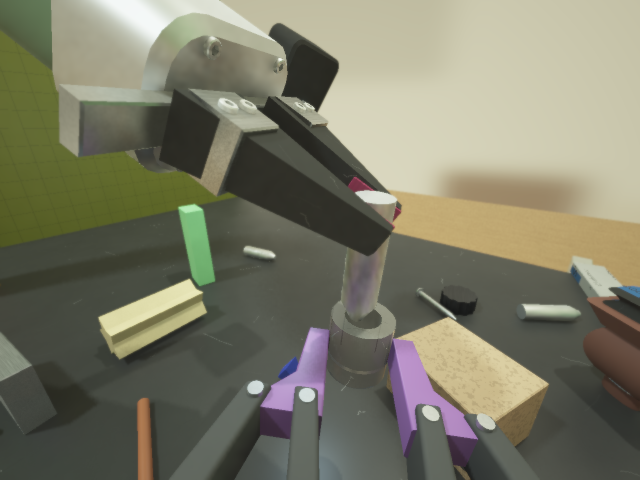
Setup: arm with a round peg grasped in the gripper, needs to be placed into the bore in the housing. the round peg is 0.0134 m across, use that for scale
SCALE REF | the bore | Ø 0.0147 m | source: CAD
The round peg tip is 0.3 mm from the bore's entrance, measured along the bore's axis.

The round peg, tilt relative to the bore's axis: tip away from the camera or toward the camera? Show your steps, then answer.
Tip at [356, 316]
30 mm back along its center line: [366, 248]
If it were straight, that would be at [367, 246]
The difference has a component of 2.3 px toward the camera
At about 1.12 px/mm, that's 2.3 / 1.12 = 2.1 mm
Its back end leans asin(2.1 / 30) = 4° that way, so its tip points away from the camera
Answer: Away

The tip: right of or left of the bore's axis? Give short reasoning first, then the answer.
Tip at [356, 316], bore at [363, 316]
Gap along the axis ≈ 0.3 mm
Pushed straight in, it lands at [355, 317]
Its miss has a component of 7.1 px left
Scale that way ≈ 2.61 px/mm
Offset = 7.1 / 2.61 = 2.7 mm
Answer: Left

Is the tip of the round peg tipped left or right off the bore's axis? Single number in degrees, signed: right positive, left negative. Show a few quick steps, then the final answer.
Tip at [356, 316]
30 mm back along its center line: [366, 248]
If it were straight, that would be at [367, 246]
The difference has a component of 0.6 px left
At about 2.95 px/mm, that's 0.6 / 2.95 = 0.2 mm
Its back end leans asin(0.2 / 30) = 0° that way
Answer: 0

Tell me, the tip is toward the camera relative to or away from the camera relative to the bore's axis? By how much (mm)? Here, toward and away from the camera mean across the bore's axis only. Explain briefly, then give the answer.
Tip at [356, 316], bore at [363, 316]
Gap along the axis ≈ 0.3 mm
Pushed straight in, it lands at [355, 317]
Its miss has a component of 2.8 px toward the camera
Scale that way ≈ 1.56 px/mm
Offset = 2.8 / 1.56 = 1.8 mm
Answer: Toward, 1.8 mm
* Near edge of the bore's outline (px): [361, 328]
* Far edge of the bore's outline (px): [364, 305]
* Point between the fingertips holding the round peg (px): [388, 230]
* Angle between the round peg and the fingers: 62°
